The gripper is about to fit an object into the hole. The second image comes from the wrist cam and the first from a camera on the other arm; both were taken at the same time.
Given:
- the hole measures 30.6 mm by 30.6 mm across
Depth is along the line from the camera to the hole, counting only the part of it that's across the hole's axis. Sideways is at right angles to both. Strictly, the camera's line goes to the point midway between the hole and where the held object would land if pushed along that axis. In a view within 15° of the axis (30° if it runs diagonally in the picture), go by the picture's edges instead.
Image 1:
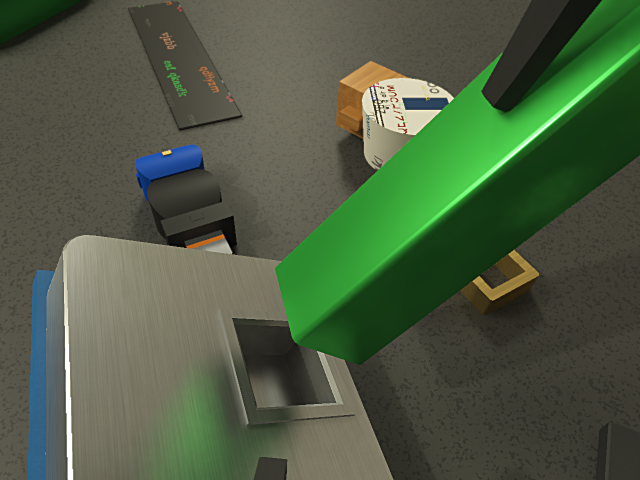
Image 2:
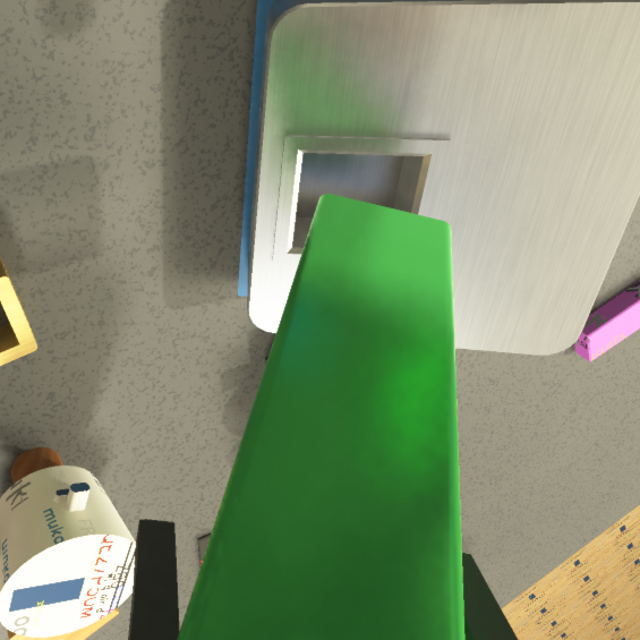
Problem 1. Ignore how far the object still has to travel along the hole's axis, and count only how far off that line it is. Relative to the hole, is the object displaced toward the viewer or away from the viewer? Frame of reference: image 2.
Away from the viewer

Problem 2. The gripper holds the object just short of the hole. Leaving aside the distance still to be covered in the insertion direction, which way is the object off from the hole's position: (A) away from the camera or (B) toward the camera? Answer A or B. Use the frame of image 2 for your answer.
A

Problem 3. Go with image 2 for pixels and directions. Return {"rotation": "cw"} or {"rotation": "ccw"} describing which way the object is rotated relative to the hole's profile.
{"rotation": "cw"}

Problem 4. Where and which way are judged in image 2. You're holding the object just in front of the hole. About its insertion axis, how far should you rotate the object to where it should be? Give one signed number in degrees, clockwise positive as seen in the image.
-7°

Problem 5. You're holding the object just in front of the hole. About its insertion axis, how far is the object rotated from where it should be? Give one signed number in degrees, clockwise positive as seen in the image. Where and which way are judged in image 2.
+7°

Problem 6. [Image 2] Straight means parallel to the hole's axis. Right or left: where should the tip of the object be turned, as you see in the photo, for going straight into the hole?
left

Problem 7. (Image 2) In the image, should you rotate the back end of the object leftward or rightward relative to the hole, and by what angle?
Rightward, 12°
